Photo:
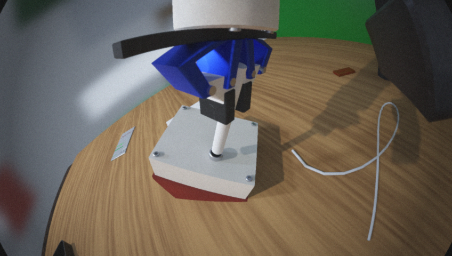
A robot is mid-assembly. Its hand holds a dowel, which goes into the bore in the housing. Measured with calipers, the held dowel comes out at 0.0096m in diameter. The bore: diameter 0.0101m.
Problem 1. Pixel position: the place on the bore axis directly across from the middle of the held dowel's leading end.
(216, 149)
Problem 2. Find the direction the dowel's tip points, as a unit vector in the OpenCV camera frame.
[-0.19, 0.70, 0.69]
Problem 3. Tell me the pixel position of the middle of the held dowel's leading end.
(217, 149)
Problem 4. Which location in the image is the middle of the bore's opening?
(216, 152)
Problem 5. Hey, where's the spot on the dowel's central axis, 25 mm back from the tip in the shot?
(222, 129)
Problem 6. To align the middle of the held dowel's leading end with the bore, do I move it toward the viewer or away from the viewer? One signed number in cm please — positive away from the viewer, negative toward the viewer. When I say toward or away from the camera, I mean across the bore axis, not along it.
0.0
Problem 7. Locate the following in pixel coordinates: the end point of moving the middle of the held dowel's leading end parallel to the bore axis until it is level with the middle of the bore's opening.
(216, 152)
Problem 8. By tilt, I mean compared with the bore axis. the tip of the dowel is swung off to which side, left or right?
left
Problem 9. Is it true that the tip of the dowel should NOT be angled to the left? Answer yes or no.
yes
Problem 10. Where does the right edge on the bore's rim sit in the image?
(222, 153)
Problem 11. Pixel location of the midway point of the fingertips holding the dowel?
(226, 111)
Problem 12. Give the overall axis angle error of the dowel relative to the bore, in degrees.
2
